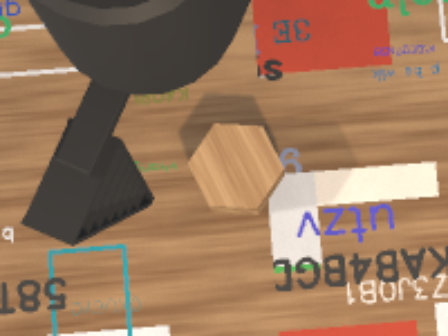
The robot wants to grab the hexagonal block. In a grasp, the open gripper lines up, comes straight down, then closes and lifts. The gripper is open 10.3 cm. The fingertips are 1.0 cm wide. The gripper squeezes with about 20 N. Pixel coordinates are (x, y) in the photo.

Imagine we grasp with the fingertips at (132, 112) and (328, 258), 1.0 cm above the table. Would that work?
Yes.
